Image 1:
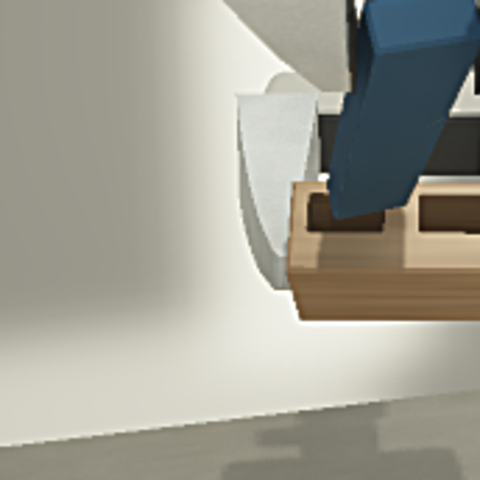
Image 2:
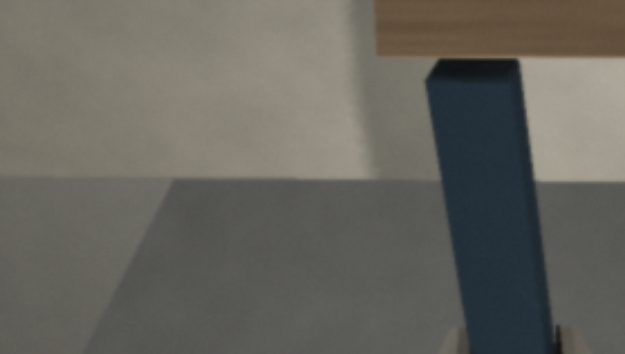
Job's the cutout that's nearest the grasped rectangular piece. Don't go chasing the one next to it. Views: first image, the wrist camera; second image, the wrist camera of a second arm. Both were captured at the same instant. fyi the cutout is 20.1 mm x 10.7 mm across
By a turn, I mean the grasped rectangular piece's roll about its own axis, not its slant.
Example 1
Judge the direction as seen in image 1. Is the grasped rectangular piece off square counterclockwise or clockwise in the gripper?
Counterclockwise

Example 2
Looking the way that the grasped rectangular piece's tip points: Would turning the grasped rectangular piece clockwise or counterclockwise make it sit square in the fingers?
Clockwise

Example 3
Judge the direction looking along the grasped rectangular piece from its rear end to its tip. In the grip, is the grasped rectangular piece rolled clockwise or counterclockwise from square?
Counterclockwise

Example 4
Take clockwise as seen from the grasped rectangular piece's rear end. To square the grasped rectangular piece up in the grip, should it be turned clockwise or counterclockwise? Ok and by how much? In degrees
13.7 degrees clockwise
